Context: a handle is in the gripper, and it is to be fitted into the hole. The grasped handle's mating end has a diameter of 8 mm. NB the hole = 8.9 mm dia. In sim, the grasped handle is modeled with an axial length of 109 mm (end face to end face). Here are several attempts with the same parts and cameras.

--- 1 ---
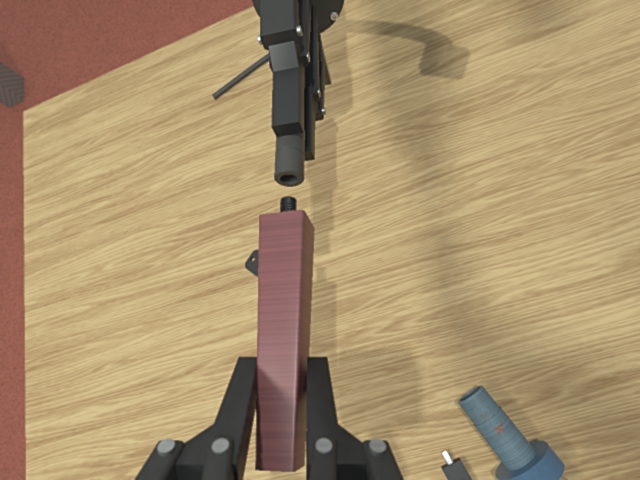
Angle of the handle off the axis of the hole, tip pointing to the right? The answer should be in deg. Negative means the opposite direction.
0
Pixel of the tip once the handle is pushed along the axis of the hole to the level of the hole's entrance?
(289, 179)
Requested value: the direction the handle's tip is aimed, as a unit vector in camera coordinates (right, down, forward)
[0.00, -0.93, 0.38]

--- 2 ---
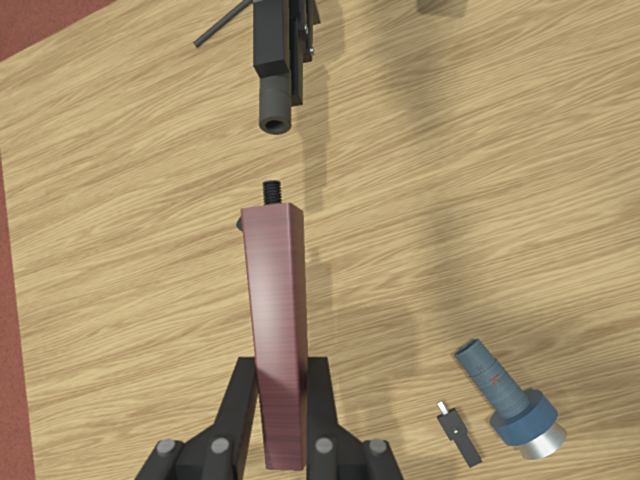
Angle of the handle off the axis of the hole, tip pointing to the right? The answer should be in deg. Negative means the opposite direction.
-4
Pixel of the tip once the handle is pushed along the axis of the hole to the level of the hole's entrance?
(271, 122)
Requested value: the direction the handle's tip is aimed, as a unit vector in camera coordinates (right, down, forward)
[-0.07, -0.99, 0.10]

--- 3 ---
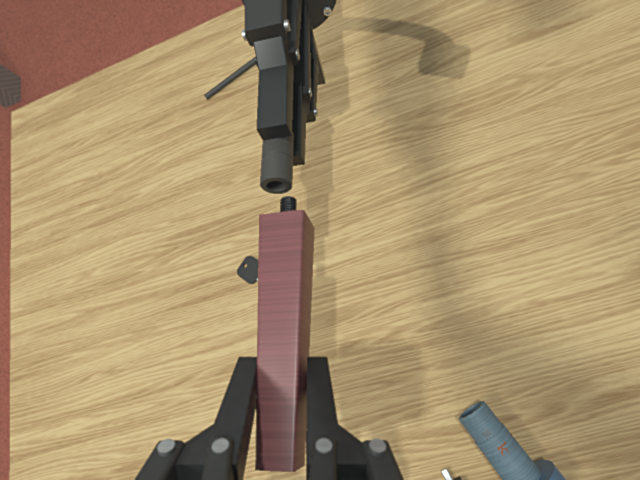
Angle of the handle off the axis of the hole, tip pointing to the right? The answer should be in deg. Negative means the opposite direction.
0
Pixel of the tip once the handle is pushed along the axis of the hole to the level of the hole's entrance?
(288, 198)
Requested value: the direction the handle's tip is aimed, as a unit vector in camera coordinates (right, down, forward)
[0.00, -0.93, 0.38]

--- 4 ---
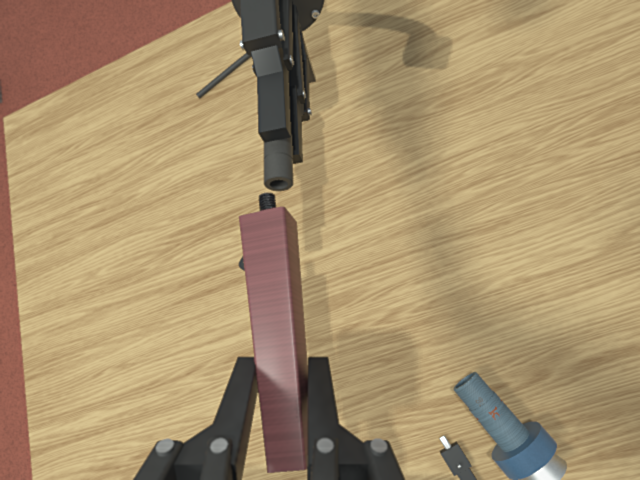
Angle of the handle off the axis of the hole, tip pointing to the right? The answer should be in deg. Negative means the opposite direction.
-4
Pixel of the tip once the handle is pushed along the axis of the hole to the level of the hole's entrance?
(266, 176)
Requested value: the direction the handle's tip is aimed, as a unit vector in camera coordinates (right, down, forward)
[-0.12, -0.94, 0.31]

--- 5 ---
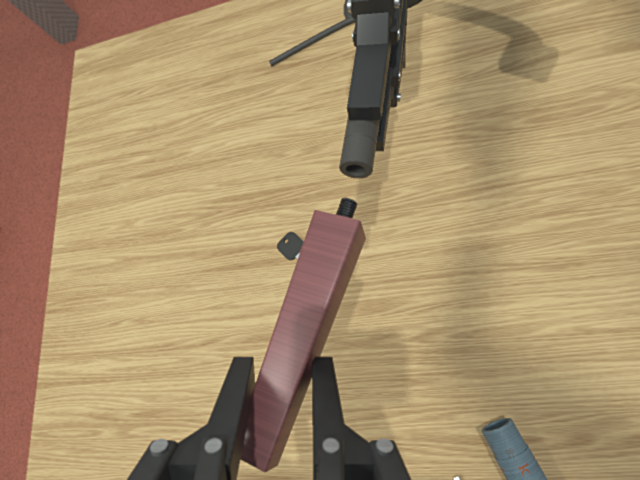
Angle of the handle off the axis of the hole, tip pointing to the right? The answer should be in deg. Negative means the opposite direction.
+10
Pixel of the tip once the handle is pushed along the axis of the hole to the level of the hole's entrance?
(352, 181)
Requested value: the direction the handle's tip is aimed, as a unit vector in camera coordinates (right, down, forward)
[0.34, -0.90, 0.26]

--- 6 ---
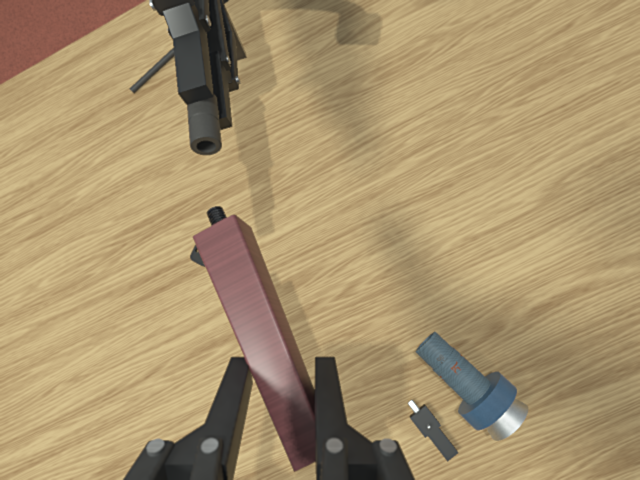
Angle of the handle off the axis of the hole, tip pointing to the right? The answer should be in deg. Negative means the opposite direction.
-15
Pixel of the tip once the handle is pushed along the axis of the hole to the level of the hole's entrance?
(209, 155)
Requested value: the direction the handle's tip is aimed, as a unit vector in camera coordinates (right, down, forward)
[-0.42, -0.85, 0.31]

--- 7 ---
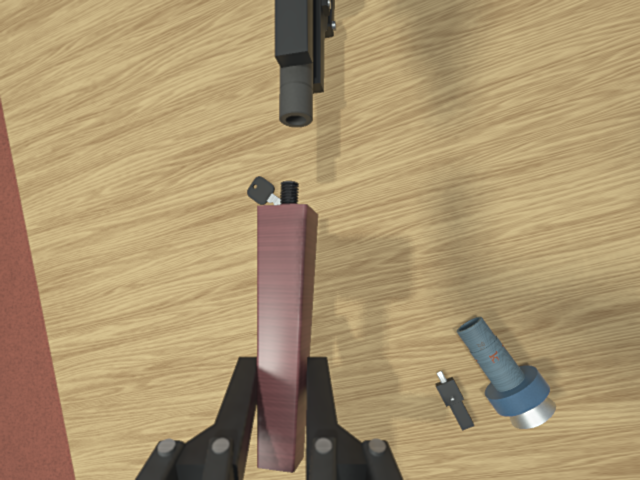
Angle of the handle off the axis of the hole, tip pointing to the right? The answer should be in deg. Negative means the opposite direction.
+1
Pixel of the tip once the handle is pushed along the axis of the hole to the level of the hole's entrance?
(290, 120)
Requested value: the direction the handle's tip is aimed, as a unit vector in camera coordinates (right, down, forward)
[0.02, -0.99, 0.13]

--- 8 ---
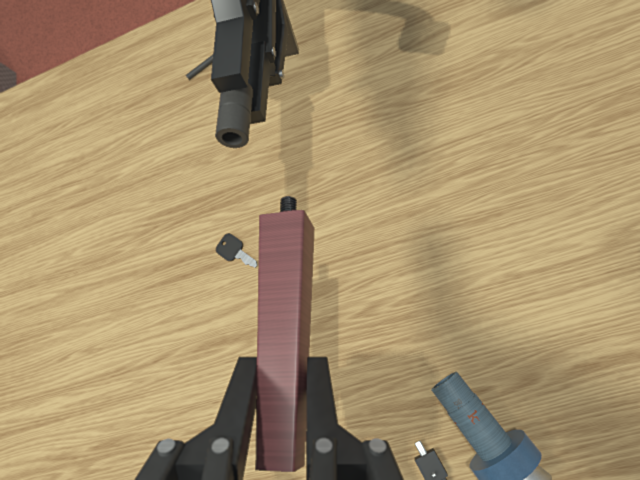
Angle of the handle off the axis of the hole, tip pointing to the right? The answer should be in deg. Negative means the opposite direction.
0
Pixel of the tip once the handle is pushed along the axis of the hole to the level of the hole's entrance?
(289, 165)
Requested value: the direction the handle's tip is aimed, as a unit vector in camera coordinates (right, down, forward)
[0.00, -0.93, 0.38]
